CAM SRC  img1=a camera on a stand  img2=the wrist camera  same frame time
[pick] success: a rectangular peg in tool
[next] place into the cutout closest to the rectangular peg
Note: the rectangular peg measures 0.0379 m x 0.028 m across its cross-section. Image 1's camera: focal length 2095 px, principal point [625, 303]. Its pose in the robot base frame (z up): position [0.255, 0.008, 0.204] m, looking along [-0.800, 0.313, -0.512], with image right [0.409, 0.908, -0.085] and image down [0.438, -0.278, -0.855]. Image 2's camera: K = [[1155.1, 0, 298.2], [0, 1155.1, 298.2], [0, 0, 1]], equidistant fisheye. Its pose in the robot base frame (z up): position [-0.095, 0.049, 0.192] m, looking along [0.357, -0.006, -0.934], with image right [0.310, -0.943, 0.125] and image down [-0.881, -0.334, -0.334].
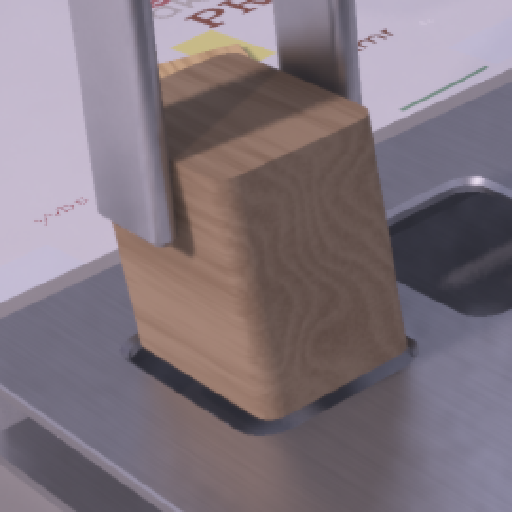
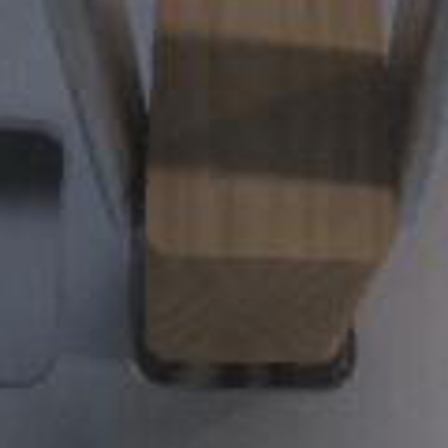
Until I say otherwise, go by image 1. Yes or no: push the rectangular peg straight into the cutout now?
Yes. It's lined up and straight, so slide it straight in.
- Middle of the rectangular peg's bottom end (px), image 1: [272, 343]
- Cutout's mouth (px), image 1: [268, 349]
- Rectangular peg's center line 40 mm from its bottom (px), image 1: [226, 114]
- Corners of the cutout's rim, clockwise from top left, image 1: [114, 347], [273, 269], [426, 351], [262, 440]
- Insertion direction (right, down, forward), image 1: [0.09, 0.85, 0.51]
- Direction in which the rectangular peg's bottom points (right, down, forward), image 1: [0.09, 0.85, 0.51]
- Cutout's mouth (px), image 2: [242, 252]
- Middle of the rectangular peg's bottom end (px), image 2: [242, 239]
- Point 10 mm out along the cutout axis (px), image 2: [247, 225]
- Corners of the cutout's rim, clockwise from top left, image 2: [141, 126], [341, 133], [350, 387], [133, 384]
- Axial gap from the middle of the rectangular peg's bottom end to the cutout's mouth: 1.6 mm
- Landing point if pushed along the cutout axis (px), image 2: [241, 243]
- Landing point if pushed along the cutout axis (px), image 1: [274, 351]
